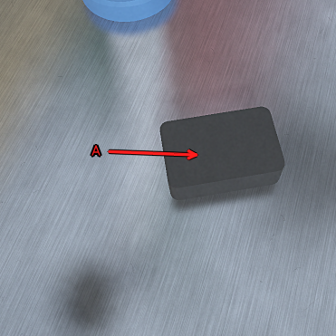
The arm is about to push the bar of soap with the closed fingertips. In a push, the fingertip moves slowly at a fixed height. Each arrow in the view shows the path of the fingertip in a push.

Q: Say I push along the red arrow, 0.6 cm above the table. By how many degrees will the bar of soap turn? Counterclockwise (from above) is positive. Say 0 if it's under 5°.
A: 0
